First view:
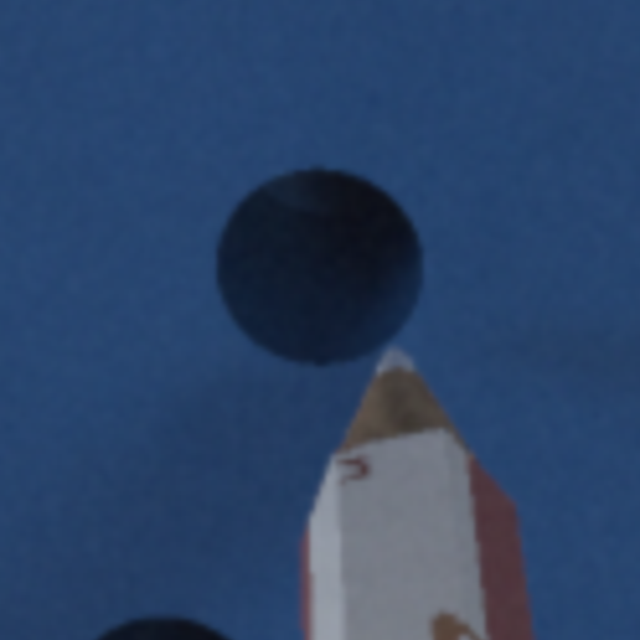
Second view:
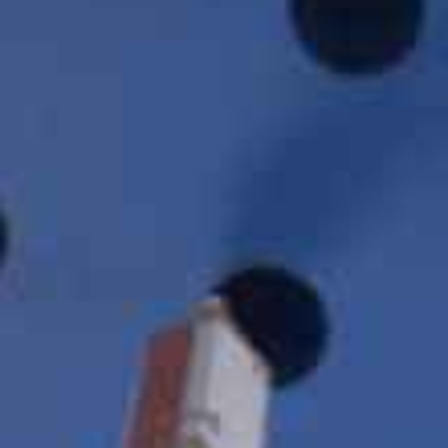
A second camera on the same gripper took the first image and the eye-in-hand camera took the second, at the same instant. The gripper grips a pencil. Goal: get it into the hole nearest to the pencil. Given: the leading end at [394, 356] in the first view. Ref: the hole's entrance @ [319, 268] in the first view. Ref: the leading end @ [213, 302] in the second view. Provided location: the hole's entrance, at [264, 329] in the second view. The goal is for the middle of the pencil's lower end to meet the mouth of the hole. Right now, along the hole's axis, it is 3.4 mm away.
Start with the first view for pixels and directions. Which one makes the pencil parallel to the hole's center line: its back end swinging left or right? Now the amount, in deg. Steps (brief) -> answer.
Leading end at [394, 356]
20 mm back along its center line: [408, 523]
If it were straight, that would be at [391, 523]
The difference has a component of 16.1 px right
At about 20.77 px/mm, that's 16.1 / 20.77 = 0.8 mm
Its back end leans asin(0.8 / 20) = 2° that way, so its leading end points left
So: Left, 2°

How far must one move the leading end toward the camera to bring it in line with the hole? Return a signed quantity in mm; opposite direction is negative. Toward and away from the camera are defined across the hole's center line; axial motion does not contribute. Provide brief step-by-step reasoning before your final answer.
The first view: leading end at [394, 356], hole at [319, 268]
The second view: leading end at [213, 302], hole at [264, 329]
Let g be the gap along the axis, d the offset away from the first view's camera, and s the offset to the right in the first view
s ≈ 4.1 mm
In the first view it looks 4.3 mm out along the axis: 0.37 g + 0.93 d - 0.02 s = 4.3
In the second view it looks -2.1 mm out along the axis: 0.31 g - 0.95 d - 0.01 s = -2.1
Solving: g = 3.5 mm, d = 3.3 mm
So: 3.3
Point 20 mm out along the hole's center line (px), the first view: [310, 425]
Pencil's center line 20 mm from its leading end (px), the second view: [201, 383]
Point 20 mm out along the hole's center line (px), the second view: [266, 409]
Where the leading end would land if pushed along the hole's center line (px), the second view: [214, 290]
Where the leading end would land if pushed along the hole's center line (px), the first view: [395, 331]
